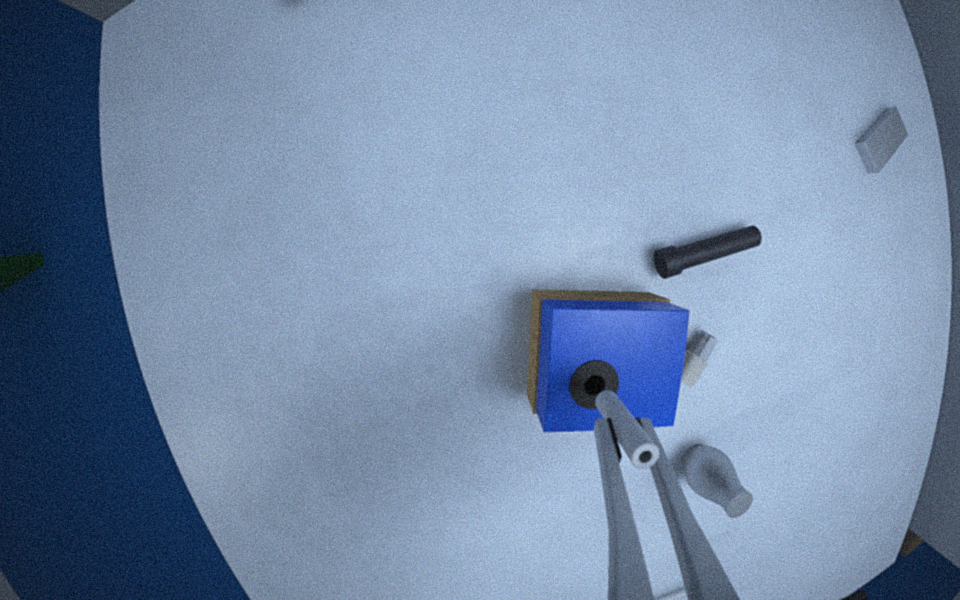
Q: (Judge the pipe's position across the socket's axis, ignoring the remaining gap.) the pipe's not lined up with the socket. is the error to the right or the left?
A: to the left

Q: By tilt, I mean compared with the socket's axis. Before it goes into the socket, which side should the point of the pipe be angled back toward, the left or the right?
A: It should be angled back toward the left.

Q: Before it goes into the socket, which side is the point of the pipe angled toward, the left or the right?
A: It's angled toward the right.
